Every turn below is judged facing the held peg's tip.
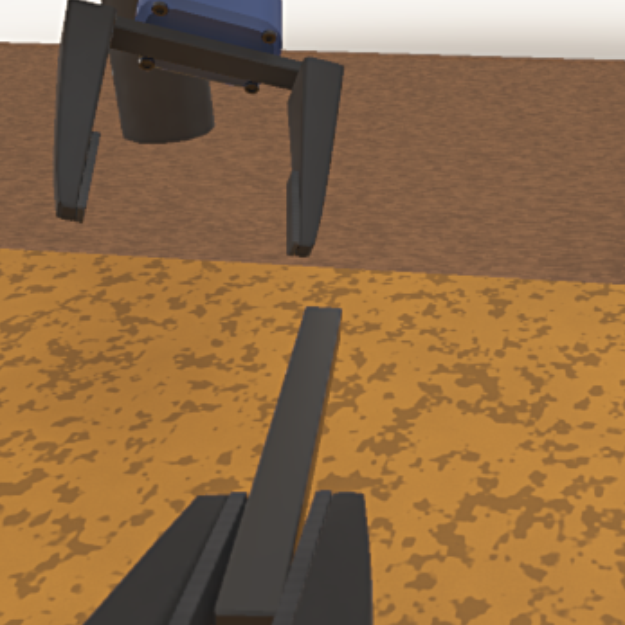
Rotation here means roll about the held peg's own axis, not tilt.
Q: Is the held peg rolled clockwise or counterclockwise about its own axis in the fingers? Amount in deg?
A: Counterclockwise, 8°
